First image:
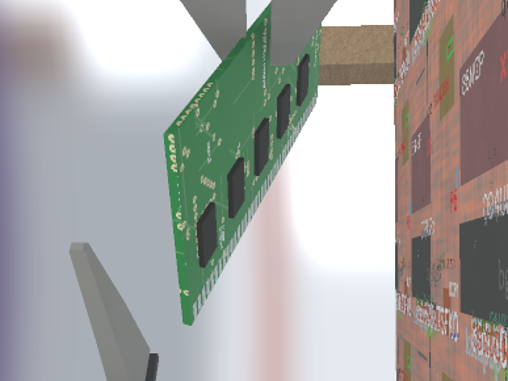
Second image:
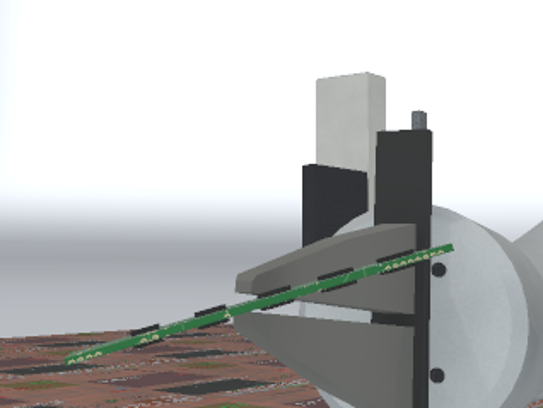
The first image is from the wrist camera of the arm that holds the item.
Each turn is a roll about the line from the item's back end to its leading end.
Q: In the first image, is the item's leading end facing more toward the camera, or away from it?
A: away

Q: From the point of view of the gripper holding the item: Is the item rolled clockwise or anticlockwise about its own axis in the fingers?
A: clockwise

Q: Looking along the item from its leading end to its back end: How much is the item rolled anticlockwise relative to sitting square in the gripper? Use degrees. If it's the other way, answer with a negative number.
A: +19
